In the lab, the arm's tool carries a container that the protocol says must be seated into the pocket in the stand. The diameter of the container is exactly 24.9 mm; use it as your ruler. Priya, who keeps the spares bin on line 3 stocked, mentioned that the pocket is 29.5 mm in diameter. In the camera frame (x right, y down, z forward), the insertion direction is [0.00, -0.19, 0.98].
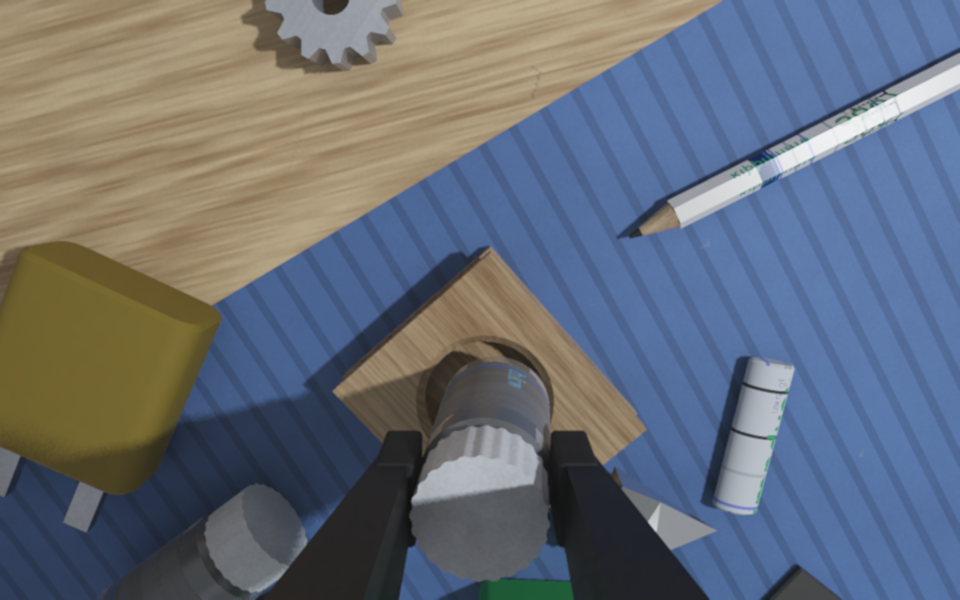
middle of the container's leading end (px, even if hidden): x=496, y=403
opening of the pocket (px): x=485, y=402
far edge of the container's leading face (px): x=497, y=443
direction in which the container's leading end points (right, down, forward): [0.07, -0.24, 0.97]
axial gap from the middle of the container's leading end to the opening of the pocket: 2.4 mm
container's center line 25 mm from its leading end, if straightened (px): x=498, y=443
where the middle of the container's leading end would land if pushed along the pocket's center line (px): x=496, y=400
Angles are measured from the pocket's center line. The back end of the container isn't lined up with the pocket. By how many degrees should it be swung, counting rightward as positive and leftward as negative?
+4°
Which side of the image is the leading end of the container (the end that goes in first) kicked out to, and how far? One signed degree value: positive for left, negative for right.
-4°
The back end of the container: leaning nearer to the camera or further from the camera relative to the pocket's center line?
further
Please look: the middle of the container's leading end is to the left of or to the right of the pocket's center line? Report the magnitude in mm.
right, 2.8 mm
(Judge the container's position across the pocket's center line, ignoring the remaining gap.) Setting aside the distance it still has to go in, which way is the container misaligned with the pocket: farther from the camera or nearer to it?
Nearer
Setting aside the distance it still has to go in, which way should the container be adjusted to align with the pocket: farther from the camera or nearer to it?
Farther
